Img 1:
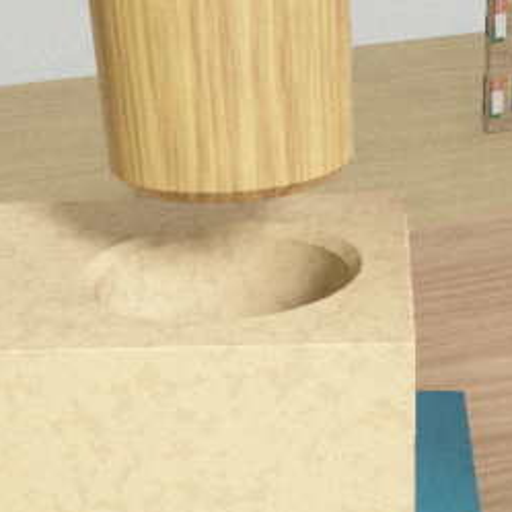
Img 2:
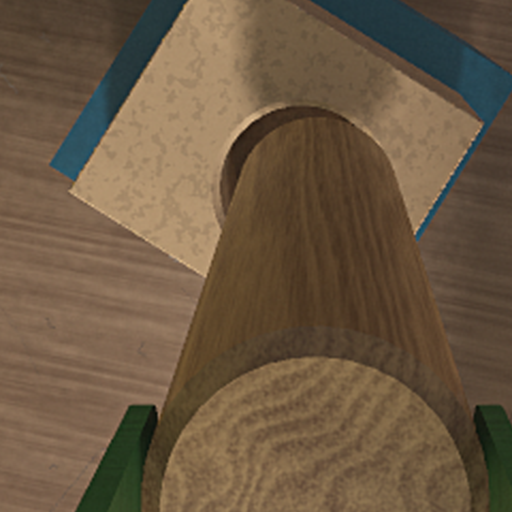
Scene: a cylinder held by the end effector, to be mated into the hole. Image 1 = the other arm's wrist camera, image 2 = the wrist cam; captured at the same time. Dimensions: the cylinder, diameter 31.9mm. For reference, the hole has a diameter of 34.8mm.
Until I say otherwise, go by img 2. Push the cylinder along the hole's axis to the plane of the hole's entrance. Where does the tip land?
(318, 181)
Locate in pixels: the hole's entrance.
(301, 189)
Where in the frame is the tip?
(317, 195)
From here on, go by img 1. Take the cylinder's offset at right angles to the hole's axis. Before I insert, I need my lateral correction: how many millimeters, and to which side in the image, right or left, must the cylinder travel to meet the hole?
2.5 mm, left
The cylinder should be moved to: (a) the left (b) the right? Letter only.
a
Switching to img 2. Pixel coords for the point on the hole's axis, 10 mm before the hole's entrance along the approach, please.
(300, 201)
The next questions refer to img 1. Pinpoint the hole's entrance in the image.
(221, 266)
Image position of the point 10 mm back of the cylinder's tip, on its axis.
(226, 92)
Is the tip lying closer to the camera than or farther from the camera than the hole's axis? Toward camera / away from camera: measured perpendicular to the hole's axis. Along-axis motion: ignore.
farther
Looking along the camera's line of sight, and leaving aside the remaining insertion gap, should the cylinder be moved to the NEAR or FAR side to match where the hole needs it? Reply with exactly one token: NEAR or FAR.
NEAR
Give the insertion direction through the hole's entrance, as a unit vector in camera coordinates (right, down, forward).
[0.05, 0.85, 0.53]
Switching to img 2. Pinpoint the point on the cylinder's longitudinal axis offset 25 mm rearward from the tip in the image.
(317, 232)
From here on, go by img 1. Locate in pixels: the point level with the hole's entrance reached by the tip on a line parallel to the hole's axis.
(238, 257)
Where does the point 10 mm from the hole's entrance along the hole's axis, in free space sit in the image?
(215, 192)
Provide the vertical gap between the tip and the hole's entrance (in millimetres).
11.7
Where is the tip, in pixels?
(232, 171)
